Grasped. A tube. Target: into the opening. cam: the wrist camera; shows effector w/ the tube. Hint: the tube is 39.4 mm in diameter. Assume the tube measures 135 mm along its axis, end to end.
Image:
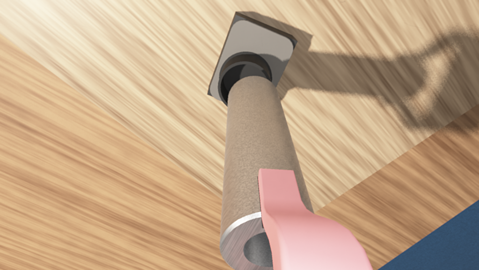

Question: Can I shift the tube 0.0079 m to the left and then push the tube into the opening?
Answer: No. Tilt the tube's rear end 4° to the left and 4° toward the viewer, pivoting on its tip. Then make that move, and guide it straight in.
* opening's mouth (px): (244,88)
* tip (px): (253,100)
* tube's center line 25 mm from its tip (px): (255,115)
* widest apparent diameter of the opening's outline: 48 px
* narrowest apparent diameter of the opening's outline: 46 px
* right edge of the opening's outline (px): (268,89)
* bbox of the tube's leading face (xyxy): [228, 75, 278, 122]
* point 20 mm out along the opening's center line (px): (243,96)
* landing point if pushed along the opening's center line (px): (253,89)
